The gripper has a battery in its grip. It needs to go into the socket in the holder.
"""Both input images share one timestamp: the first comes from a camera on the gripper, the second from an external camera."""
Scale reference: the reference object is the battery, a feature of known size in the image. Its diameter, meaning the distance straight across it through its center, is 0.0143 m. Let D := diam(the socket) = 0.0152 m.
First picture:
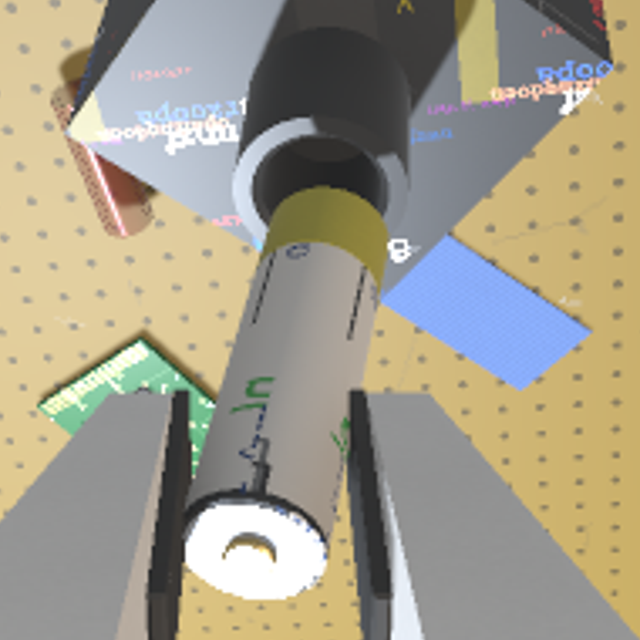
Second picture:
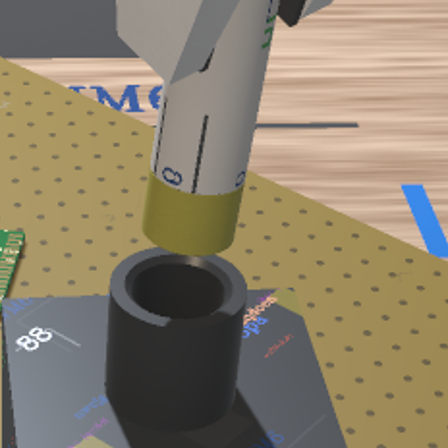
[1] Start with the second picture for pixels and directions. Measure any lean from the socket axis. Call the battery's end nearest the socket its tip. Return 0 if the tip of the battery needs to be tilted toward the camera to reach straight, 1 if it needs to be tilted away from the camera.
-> 1

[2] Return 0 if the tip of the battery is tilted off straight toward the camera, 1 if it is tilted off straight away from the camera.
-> 0

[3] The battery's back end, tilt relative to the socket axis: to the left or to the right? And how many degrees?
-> right, 4°

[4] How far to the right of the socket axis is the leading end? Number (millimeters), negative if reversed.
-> 1

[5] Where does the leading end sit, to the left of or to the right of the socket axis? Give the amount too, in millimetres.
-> right, 1 mm

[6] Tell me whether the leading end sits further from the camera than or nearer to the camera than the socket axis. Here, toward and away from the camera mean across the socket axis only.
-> nearer
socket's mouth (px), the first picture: [320, 193]
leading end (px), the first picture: [329, 236]
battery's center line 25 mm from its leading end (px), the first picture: [294, 376]
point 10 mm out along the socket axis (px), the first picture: [315, 241]
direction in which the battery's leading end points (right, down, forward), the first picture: [0.18, -0.70, 0.69]
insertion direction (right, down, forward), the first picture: [0.08, -0.72, 0.69]
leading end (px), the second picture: [187, 232]
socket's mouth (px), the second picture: [178, 285]
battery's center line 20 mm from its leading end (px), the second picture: [207, 115]
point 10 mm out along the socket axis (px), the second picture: [183, 234]
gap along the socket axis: 12 mm
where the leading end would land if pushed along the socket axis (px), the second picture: [181, 297]
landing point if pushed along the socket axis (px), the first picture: [334, 176]
